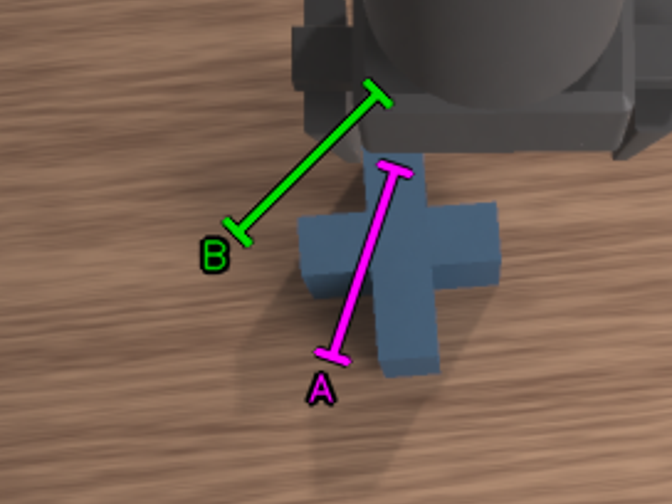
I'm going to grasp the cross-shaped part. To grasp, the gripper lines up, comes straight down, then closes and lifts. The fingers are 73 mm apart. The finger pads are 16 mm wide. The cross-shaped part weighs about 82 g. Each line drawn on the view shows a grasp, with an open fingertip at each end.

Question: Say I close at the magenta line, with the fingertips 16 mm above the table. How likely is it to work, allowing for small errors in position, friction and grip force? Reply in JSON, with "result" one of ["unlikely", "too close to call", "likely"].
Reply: {"result": "unlikely"}
